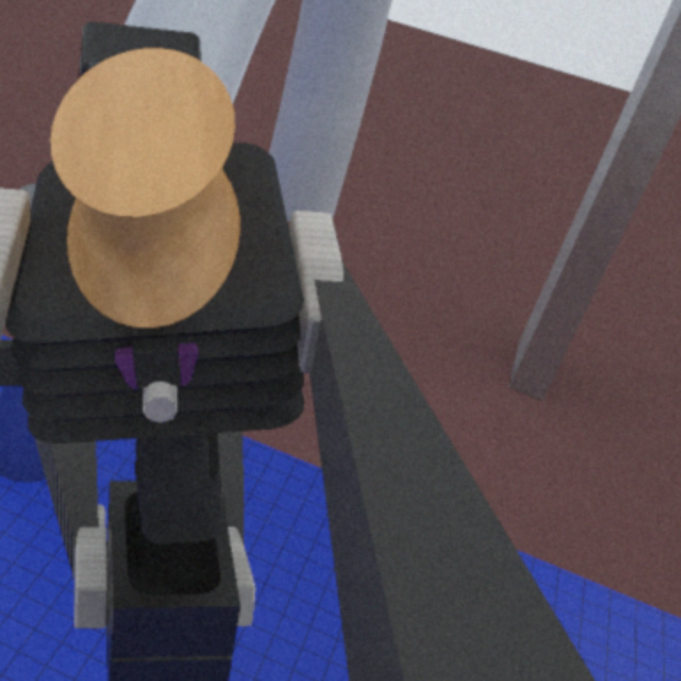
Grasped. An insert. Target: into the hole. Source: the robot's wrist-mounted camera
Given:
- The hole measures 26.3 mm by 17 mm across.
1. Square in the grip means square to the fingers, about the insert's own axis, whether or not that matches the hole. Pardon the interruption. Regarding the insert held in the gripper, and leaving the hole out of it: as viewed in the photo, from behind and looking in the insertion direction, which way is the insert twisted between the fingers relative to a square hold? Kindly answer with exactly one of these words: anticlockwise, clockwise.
anticlockwise
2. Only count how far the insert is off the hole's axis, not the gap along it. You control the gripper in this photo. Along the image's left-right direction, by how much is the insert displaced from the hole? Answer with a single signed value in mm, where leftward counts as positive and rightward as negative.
-1.4 mm
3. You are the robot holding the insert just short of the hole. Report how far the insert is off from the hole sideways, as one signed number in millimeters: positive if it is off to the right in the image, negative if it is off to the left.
+1.4 mm
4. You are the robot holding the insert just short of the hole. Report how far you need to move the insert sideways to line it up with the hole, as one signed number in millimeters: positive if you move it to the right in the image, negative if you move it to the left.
-1.4 mm
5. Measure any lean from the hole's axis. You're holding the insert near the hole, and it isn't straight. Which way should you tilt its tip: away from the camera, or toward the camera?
toward
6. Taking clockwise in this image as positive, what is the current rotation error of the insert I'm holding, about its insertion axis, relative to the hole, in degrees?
+4°
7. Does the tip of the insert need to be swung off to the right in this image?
No.
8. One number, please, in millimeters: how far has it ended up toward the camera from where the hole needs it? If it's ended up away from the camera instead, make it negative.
-7.5 mm
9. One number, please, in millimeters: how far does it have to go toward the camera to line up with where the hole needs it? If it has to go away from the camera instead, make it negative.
+7.5 mm
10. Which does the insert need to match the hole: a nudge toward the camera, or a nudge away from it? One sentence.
It needs a nudge toward the camera.
